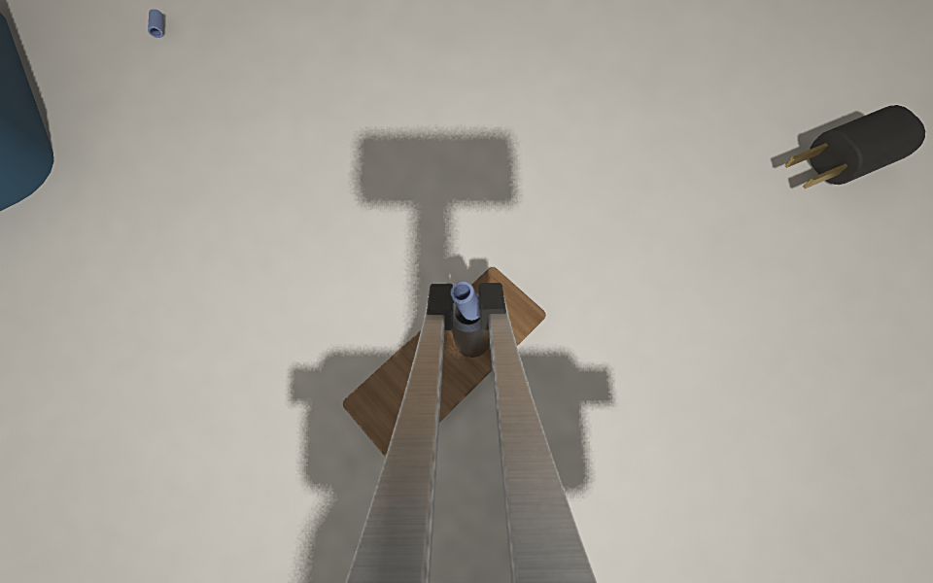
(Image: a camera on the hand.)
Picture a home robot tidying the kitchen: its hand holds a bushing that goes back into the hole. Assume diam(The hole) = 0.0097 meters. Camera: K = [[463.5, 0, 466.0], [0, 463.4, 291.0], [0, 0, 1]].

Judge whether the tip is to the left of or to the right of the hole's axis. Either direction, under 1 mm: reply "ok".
Right

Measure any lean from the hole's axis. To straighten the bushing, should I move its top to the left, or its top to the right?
Top to the right

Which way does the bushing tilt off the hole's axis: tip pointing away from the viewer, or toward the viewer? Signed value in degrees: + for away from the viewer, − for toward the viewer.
-1

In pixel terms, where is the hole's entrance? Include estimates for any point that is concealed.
(468, 311)

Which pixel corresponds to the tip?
(472, 309)

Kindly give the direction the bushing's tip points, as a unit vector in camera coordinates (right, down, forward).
[0.22, 0.38, 0.90]

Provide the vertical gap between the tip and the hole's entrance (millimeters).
3.6 mm

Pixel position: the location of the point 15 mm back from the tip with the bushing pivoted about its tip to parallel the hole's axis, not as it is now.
(470, 292)

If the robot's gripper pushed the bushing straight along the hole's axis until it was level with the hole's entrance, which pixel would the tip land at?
(472, 313)

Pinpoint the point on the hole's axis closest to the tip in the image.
(468, 308)

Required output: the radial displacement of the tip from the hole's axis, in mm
1.6 mm
